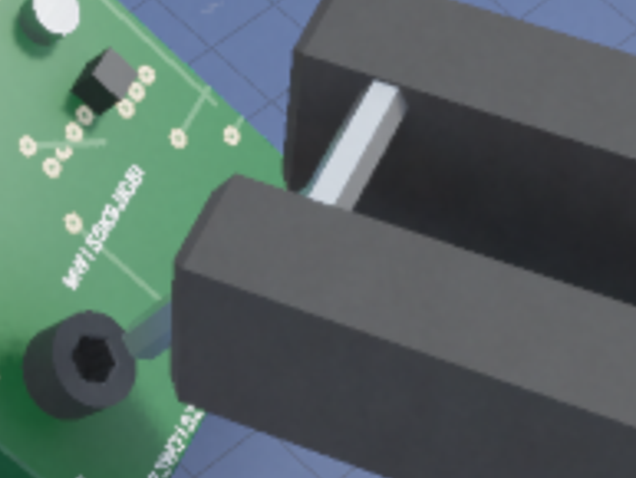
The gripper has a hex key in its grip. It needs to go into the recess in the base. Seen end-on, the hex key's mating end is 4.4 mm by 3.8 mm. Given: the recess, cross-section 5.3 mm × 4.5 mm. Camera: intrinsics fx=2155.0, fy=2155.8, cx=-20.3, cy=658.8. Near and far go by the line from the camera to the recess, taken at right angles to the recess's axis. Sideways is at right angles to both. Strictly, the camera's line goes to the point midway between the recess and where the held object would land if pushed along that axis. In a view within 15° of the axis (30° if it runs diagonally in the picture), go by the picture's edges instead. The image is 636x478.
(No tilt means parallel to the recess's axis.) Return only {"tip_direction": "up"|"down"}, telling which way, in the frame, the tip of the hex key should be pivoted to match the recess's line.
{"tip_direction": "up"}

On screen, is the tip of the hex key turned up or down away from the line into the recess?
down

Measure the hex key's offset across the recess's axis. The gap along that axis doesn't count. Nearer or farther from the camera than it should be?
farther

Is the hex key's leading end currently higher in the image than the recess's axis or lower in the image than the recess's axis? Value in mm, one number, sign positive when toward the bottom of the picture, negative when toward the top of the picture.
0.4

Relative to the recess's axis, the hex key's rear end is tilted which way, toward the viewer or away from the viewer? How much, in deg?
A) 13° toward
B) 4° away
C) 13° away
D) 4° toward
D

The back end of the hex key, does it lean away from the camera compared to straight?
No
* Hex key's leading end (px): (140, 341)
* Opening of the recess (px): (95, 358)
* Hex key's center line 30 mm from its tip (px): (294, 227)
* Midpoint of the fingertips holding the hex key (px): (248, 180)
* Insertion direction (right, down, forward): [-0.48, 0.12, 0.87]
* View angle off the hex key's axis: 33°
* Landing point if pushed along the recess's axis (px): (101, 359)
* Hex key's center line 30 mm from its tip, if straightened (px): (327, 255)
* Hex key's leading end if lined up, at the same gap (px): (134, 340)
